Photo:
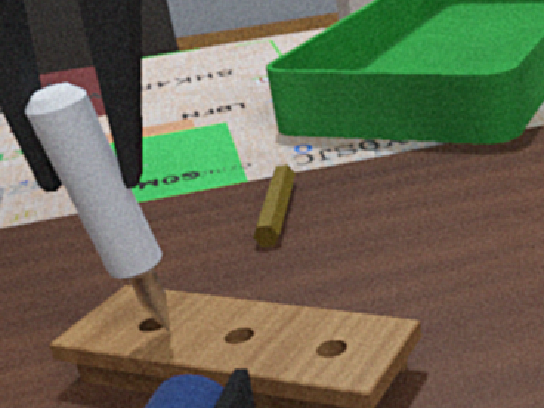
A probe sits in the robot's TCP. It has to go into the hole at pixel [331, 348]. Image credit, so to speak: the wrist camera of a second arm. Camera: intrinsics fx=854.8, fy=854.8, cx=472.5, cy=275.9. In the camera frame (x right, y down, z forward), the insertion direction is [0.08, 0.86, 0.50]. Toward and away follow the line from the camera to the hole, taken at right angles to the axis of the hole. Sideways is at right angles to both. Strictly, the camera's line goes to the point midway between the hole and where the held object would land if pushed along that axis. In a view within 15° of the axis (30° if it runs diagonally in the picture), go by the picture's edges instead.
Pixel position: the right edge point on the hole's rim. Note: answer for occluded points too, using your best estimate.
x=347, y=344

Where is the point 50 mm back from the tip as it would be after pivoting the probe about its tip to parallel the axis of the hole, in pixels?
x=103, y=118

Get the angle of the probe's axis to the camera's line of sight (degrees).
59.8 degrees

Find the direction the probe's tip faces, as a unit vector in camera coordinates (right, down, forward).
[0.19, 0.81, 0.55]

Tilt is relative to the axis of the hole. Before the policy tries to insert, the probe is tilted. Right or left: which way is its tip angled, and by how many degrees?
Right, 7.4 degrees

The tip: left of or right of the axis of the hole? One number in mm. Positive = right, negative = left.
-32.5

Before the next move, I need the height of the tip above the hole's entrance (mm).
0.2 mm

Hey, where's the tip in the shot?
x=168, y=329

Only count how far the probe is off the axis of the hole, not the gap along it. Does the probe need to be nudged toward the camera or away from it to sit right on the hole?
Toward it

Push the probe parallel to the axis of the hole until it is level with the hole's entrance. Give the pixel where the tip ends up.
x=168, y=330

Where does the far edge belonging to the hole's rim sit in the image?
x=328, y=340
